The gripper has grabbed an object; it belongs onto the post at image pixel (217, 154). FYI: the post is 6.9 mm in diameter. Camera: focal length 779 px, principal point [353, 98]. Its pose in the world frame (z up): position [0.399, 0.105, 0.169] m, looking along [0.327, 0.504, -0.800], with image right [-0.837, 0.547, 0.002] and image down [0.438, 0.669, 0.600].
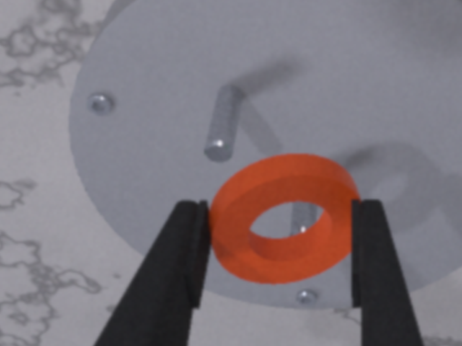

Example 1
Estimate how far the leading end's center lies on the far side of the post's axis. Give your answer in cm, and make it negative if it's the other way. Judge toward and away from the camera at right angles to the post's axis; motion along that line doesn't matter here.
-1.20
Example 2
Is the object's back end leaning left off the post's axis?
no
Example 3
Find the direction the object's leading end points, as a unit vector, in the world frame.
[0.19, -0.15, -0.97]
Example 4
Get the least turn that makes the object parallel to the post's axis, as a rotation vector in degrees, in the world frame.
[9, 11, 0]
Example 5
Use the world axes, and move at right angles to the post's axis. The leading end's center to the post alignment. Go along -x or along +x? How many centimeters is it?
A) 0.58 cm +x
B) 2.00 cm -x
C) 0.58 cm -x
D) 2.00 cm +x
D
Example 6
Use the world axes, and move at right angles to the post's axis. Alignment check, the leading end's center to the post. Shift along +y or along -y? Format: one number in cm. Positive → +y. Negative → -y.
-0.27
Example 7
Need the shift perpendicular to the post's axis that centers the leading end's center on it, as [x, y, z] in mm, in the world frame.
[20.0, -2.7, 0.0]
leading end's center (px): [284, 209]
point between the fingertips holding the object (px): [281, 217]
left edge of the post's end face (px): [206, 152]
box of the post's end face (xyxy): [206, 145, 229, 162]
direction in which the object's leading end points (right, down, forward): [-0.25, -0.60, 0.76]
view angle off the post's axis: 41.9 degrees
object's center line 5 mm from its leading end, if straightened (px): [282, 227]
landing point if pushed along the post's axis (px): [292, 125]
